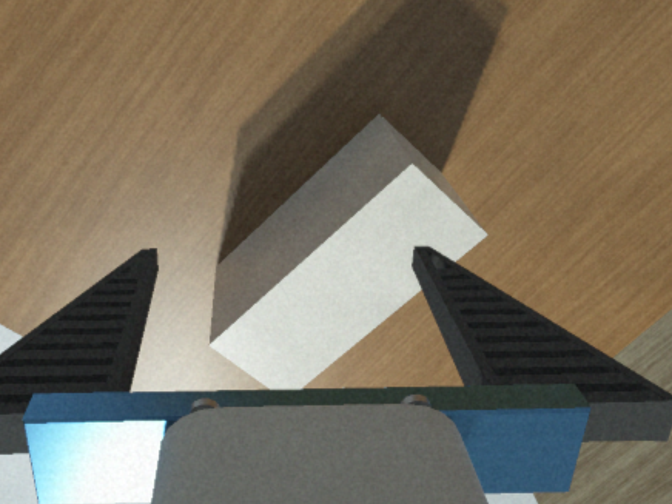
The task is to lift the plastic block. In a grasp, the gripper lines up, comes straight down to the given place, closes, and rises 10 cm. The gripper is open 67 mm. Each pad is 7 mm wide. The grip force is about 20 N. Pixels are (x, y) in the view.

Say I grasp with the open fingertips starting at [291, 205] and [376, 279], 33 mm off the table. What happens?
It's held firmly, and lifts cleanly.
